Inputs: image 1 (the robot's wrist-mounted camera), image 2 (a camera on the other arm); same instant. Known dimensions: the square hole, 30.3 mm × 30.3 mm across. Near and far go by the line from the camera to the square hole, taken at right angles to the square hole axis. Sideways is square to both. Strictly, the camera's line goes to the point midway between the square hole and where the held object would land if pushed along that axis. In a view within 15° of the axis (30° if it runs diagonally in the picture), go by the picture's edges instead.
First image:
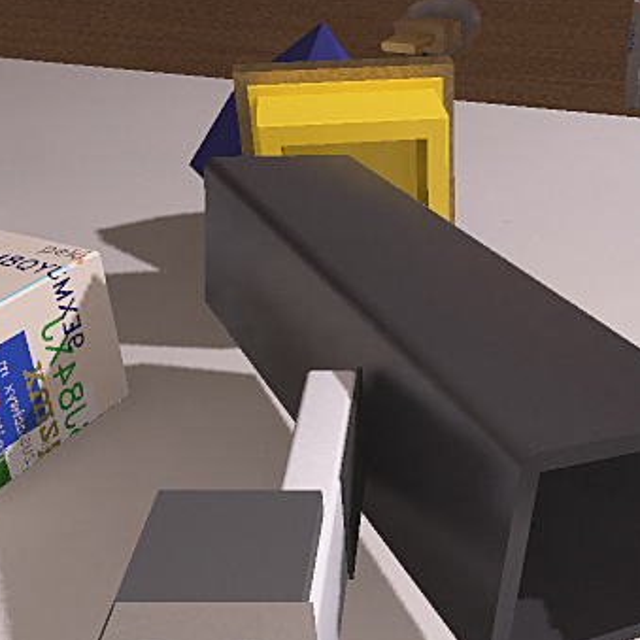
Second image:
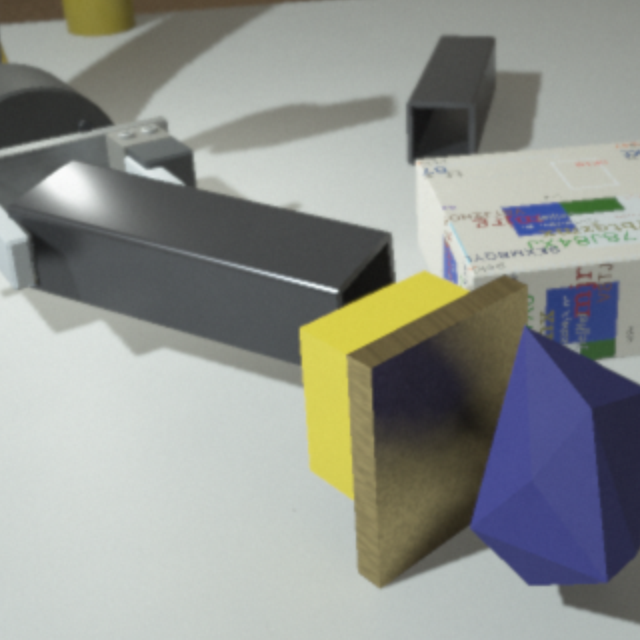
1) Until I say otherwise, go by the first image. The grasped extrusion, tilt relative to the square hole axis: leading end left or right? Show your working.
Leading end at [280, 231]
50 mm back along its center line: [389, 334]
If it were straight, that would be at [282, 360]
The difference has a component of 108.8 px right
At about 6.51 px/mm, that's 108.8 / 6.51 = 16.7 mm
Its back end leans asin(16.7 / 50) = 20° that way, so its leading end points left
Final answer: Left
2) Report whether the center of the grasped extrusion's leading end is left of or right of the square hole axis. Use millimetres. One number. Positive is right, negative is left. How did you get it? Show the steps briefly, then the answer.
Leading end at [280, 231], square hole at [358, 210]
Gap along the axis ≈ 17.7 mm
Pushed straight in, it lands at [279, 198]
Its miss has a component of 77.2 px left
Scale that way ≈ 4.71 px/mm
Offset = 77.2 / 4.71 = 16.4 mm
Final answer: -16.4
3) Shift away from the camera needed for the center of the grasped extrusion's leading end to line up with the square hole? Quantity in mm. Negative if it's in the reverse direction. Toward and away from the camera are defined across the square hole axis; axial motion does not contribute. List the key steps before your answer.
The first image: leading end at [280, 231], square hole at [358, 210]
The second image: leading end at [369, 305], square hole at [367, 367]
Let g be the gap along the axis, d the offset away from the first image's camera, and s the offset to the right in the first image
s ≈ -16.4 mm
In the first image it looks 1.0 mm out along the axis: 0.38 g + 0.92 d + 0.1 s = 1.0
In the second image it looks 7.6 mm out along the axis: 0.76 g - 0.44 d + 0.47 s = 7.6
Solving: g = 17.6 mm, d = -4.4 mm
Final answer: +4.4
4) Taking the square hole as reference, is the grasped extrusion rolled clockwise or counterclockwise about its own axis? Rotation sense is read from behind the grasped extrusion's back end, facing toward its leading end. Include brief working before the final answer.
Across its leading end, its midline runs from [277, 301] to [283, 155]
Matched to the square hole, that would run from [287, 300] to [272, 156]
So it's rolled about 8° clockwise
Final answer: Clockwise
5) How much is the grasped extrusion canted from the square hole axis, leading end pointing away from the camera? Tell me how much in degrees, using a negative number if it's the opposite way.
+1
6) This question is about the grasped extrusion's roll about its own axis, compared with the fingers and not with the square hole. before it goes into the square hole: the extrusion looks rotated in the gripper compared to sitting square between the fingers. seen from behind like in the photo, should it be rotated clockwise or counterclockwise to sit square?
counterclockwise
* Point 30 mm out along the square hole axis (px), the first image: [370, 270]
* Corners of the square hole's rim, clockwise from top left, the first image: [281, 146], [427, 138], [429, 269], [294, 279]
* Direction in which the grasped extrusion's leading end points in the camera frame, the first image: [-0.48, -0.44, 0.76]
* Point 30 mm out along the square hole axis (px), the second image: [292, 324]
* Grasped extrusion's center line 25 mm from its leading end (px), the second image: [289, 284]
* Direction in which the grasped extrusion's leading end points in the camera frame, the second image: [0.91, 0.18, -0.37]
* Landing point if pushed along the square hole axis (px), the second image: [415, 328]
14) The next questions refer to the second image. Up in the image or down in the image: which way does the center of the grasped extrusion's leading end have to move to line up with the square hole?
Down
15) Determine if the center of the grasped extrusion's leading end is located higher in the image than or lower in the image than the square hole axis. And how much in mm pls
14.1 mm higher
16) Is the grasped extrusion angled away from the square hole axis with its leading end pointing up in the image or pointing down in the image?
Up
